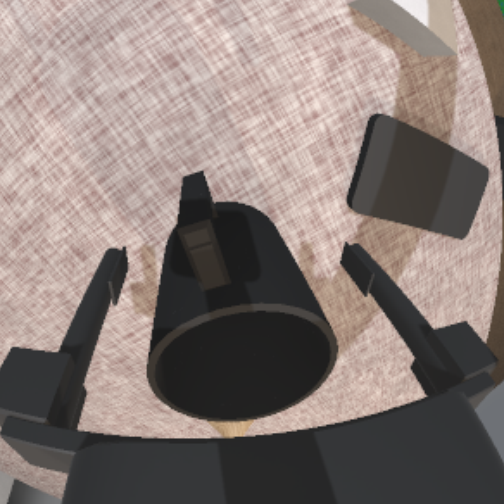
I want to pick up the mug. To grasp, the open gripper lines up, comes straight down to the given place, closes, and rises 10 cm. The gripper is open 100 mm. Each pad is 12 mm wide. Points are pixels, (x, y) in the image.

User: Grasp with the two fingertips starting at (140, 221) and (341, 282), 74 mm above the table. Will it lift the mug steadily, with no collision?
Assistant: Yes
